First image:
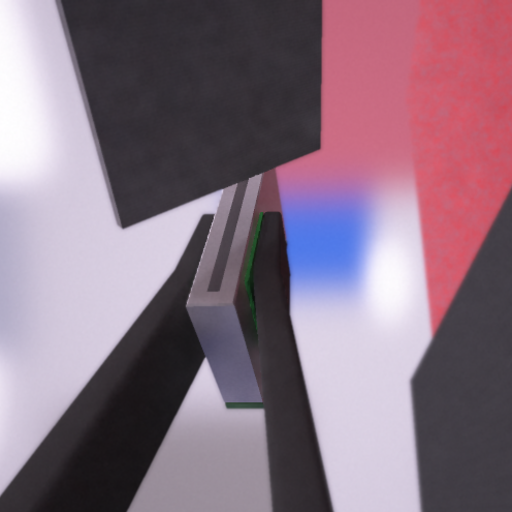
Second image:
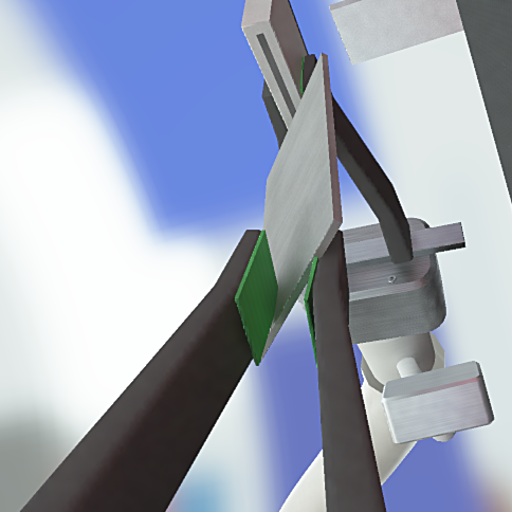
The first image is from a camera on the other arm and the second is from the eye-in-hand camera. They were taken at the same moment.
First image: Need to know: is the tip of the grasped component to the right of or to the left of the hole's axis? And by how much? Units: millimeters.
Right, 0.7 mm
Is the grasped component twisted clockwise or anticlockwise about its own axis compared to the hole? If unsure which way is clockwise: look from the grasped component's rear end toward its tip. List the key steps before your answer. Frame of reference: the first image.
Across its tip, its midline runs from (120, 227) to (317, 148)
Matched to the hole, that would run from (204, 250) to (252, 136)
So it's rolled about 41° clockwise
So: Clockwise
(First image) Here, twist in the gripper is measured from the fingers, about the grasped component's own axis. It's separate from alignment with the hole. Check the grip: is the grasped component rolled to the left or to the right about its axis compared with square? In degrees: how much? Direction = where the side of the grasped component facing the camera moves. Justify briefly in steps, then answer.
Across its tip, its midline runs from (120, 227) to (317, 148)
Square in the fingers, that would run from (177, 248) to (270, 137)
So it's rolled about 31° to the left
So: Left, 31 deg
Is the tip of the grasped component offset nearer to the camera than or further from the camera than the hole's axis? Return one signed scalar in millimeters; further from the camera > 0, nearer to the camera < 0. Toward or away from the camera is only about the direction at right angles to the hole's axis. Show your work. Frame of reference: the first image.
The first image: tip at (232, 182), hole at (235, 208)
The second image: tip at (294, 122), hole at (289, 104)
Let g be the gap along the axis, d the offset away from the first image's camera, and s the offset to the right in the first image
s ≈ 0.7 mm
In the first image it looks 6.0 mm out along the axis: 0.82 g + 0.58 d = 6.0
In the second image it looks 6.6 mm out along the axis: 0.58 g - 0.61 d - 0.54 s = 6.6
Solving: g = 9.2 mm, d = -2.7 mm
So: -2.7
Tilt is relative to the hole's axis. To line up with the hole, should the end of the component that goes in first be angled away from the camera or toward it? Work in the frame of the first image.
away
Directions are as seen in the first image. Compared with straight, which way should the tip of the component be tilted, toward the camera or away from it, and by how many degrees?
Away from the camera, 6°
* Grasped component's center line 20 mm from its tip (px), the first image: (223, 97)
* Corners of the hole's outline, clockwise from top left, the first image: (247, 148), (256, 147), (219, 291), (206, 291)
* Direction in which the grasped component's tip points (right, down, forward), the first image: [-0.01, 0.79, 0.61]
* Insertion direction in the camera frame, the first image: [0.08, 0.71, 0.70]
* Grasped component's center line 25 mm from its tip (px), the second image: (294, 158)
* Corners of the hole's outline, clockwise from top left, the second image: (255, 34), (263, 32), (316, 158), (310, 160)
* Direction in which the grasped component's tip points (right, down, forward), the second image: [-0.10, -0.72, 0.69]
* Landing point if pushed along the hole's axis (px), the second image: (295, 108)
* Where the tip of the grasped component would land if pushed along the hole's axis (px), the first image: (240, 213)
